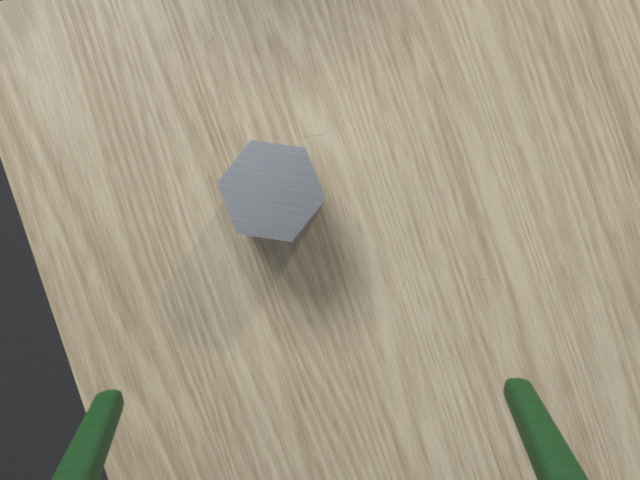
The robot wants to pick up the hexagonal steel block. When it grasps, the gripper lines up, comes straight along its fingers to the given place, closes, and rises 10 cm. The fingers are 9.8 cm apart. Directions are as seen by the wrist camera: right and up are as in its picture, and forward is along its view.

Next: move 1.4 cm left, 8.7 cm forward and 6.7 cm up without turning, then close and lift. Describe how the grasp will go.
It's held firmly, and lifts cleanly.
